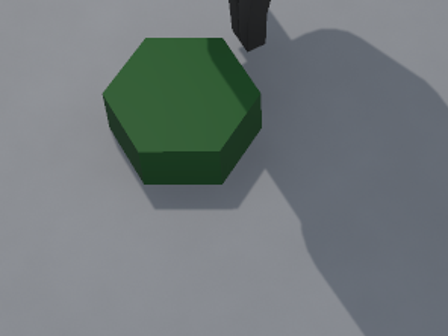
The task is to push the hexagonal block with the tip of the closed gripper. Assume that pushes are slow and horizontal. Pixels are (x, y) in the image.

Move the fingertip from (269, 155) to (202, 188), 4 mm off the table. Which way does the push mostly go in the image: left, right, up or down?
left

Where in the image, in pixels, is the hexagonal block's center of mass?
(183, 110)

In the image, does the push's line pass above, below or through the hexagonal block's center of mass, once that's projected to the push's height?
Below it

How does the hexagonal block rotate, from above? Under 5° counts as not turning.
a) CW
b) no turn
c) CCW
a
